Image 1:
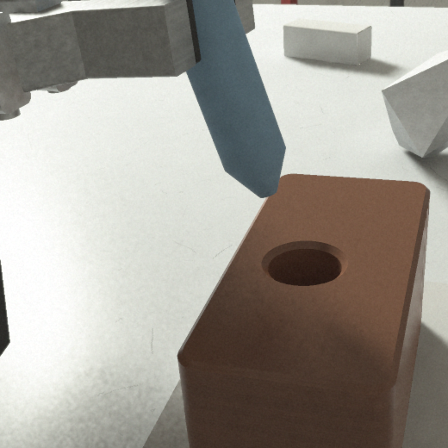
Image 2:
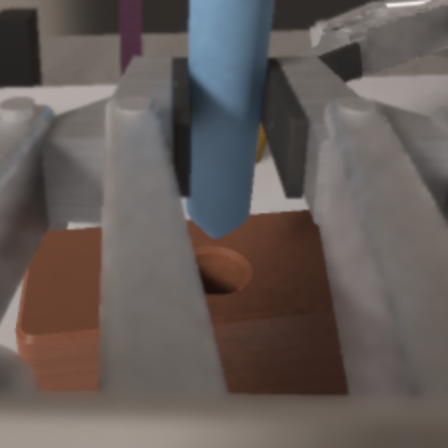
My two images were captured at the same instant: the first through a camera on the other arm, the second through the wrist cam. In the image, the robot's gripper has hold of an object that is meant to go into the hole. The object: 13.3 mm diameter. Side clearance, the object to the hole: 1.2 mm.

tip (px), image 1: (268, 193)
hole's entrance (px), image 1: (304, 262)
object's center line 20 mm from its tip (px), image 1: (234, 102)
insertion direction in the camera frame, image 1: [0.06, 0.86, 0.51]
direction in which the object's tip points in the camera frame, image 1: [0.35, 0.87, 0.36]
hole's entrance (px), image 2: (213, 268)
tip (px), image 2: (216, 231)
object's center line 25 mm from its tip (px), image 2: (221, 144)
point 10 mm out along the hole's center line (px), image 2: (213, 231)
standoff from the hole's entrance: 14.9 mm
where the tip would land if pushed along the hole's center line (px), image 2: (214, 290)
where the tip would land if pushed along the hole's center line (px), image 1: (271, 255)
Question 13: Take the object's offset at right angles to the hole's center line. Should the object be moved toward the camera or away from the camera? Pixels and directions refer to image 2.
away from the camera
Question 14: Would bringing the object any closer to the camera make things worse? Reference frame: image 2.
Yes
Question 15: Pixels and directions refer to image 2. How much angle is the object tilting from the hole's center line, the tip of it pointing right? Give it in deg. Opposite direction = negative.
-2
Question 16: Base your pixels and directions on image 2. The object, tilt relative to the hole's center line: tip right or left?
left
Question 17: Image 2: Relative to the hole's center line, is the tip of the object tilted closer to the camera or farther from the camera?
farther
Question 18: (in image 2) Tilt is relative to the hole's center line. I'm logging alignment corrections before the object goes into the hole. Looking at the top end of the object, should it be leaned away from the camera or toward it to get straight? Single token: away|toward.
away
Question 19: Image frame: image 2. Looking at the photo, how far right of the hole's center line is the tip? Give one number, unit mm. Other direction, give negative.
0.5
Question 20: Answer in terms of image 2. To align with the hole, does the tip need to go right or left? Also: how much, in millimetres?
0.5 mm left
